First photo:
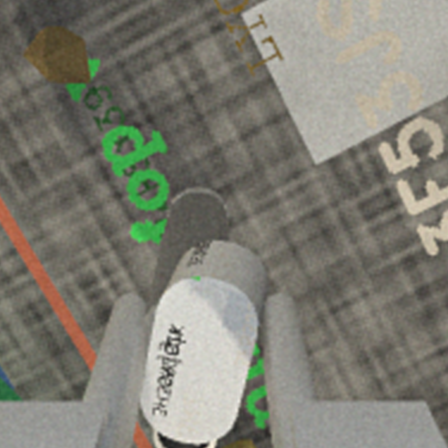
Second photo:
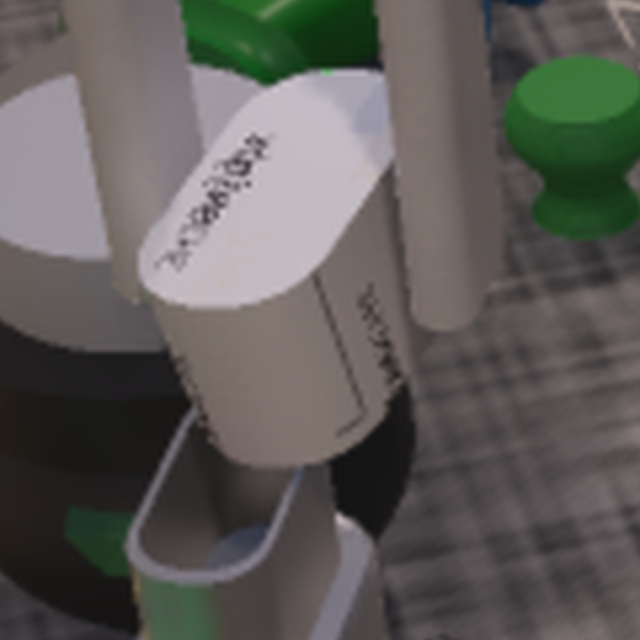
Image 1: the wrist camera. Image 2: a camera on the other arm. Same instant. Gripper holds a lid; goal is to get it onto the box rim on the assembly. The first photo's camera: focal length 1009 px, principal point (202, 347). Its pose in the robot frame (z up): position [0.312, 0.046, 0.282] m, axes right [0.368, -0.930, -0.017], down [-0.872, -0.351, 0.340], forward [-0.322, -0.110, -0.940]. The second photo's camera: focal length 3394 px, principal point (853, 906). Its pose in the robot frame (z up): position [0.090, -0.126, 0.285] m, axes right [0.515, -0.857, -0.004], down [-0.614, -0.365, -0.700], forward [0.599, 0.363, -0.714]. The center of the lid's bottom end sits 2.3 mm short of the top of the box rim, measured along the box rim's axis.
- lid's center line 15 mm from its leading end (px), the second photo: (285, 201)
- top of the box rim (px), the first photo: (184, 399)
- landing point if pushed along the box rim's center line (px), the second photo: (340, 370)

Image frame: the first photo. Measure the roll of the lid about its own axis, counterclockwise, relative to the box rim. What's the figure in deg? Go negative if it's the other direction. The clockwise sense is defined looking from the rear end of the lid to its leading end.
-12.4
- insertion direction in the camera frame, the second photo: [0.00, 0.70, 0.71]

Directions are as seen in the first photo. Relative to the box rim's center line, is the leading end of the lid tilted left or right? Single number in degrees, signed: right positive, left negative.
+7.7
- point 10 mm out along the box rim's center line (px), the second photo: (208, 379)

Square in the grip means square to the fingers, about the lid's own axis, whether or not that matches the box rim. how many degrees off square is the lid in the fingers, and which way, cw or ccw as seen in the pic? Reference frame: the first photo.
12.0° cw
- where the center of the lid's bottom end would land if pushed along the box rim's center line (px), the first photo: (213, 316)
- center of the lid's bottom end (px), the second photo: (337, 347)
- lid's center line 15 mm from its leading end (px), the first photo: (199, 359)

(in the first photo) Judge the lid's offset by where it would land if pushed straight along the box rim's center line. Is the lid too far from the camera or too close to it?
Too close to the camera, by 16 mm.

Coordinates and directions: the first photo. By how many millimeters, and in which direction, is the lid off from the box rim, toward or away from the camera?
16 mm toward the camera

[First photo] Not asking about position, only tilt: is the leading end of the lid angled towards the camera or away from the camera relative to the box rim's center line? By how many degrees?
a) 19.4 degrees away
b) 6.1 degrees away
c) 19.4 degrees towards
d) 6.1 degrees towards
d

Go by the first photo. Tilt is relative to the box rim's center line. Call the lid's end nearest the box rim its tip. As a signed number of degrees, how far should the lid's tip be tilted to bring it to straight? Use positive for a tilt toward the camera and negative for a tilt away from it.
-6.1°
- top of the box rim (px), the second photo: (226, 482)
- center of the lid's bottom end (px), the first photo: (213, 320)
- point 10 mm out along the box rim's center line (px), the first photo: (182, 422)

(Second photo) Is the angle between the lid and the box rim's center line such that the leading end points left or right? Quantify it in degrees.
right, 9.5 degrees
